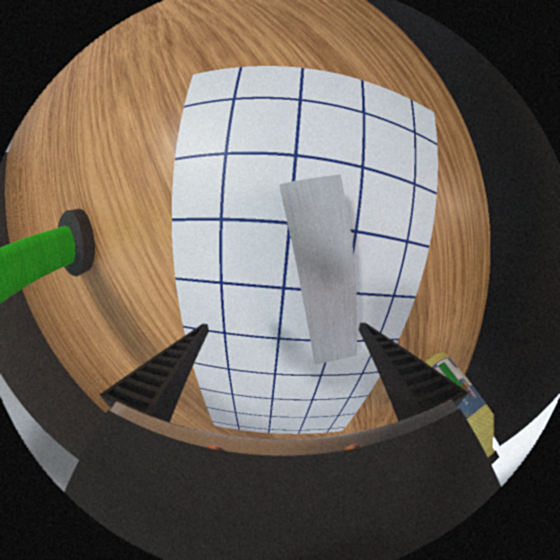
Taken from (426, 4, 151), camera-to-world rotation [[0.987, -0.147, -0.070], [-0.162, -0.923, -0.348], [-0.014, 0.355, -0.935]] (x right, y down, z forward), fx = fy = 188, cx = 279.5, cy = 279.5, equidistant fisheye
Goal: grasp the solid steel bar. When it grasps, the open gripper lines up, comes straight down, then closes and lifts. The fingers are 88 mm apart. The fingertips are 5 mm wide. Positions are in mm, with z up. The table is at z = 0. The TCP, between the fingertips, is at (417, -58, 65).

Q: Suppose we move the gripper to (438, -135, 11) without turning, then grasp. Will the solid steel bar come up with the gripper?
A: No.

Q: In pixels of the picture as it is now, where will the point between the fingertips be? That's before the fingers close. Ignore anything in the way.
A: (315, 355)

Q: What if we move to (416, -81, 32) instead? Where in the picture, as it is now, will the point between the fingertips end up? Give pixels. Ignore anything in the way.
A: (287, 329)

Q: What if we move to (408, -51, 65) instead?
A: (264, 321)
